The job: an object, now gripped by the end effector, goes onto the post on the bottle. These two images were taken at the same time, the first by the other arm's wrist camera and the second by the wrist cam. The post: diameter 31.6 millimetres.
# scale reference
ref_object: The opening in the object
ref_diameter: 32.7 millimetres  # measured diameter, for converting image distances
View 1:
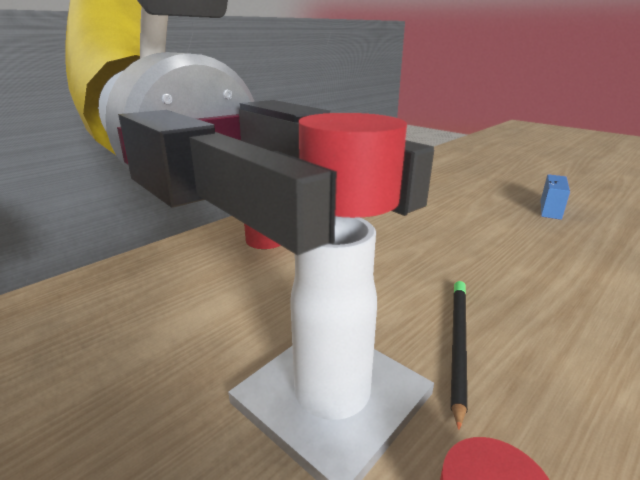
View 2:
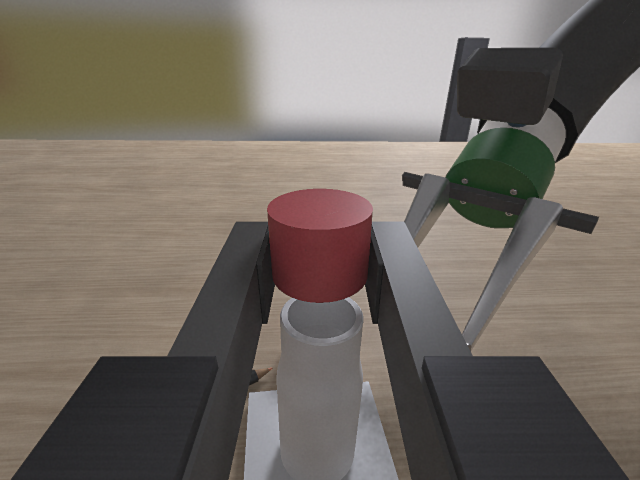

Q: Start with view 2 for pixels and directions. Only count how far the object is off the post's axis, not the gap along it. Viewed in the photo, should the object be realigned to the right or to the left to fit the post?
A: Right
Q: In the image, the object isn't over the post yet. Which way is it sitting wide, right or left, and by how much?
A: Left, 1.1 mm
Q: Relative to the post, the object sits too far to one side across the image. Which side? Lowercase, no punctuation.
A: left
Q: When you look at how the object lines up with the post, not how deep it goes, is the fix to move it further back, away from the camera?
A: No
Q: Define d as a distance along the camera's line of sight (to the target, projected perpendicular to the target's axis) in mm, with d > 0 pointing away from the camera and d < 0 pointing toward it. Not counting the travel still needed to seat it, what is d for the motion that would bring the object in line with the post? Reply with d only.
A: -6.2
